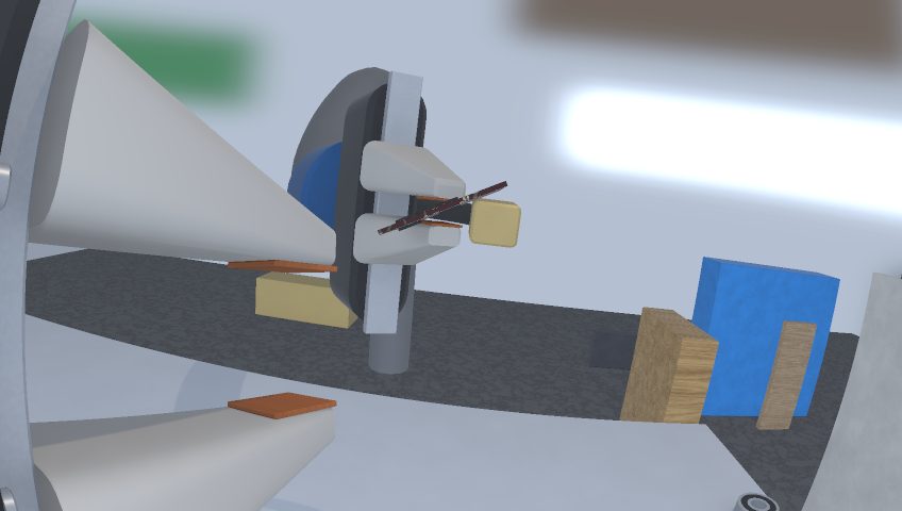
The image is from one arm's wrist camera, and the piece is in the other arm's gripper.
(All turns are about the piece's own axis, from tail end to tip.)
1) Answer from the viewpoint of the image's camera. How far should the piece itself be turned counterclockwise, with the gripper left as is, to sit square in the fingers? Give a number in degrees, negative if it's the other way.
-27

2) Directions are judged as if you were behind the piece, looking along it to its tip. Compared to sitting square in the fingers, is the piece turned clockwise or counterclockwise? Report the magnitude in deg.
27° clockwise

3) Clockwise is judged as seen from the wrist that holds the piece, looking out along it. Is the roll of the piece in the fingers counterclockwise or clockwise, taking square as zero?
Clockwise

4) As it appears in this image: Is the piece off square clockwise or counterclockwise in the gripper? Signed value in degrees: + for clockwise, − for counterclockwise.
-27
